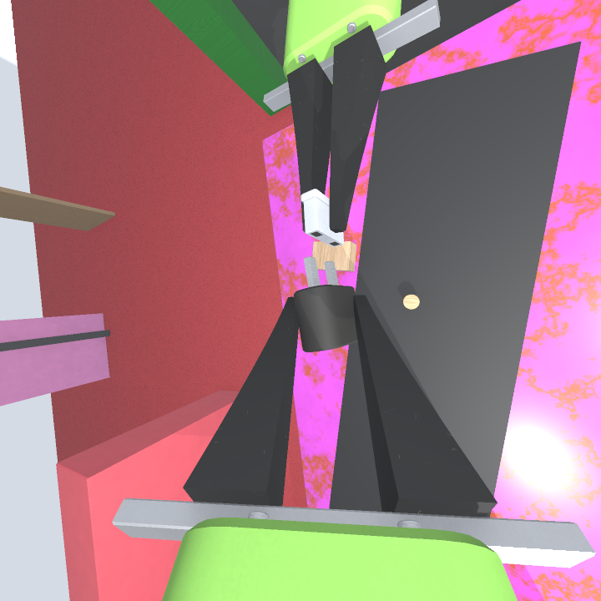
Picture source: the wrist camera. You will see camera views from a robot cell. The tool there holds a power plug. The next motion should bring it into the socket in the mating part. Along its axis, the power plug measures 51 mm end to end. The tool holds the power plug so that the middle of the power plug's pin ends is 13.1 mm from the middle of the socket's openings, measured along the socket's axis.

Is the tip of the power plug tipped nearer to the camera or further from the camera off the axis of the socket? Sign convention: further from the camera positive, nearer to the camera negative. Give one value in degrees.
-2
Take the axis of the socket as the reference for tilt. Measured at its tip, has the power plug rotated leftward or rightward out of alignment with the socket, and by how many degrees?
Leftward, 6°
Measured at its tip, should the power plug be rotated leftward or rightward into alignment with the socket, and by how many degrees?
Rightward, 6°
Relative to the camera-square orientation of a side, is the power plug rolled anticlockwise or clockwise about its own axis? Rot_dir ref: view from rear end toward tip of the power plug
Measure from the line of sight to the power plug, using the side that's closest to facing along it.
Anticlockwise
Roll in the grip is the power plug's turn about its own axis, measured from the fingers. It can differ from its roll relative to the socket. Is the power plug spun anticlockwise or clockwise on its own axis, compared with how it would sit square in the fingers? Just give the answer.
Anticlockwise
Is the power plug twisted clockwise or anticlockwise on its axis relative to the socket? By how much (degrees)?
Anticlockwise, 1°
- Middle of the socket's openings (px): [326, 239]
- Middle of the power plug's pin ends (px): [319, 259]
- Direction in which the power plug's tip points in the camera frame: [-0.17, -0.98, 0.11]
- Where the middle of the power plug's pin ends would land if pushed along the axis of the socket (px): [318, 238]
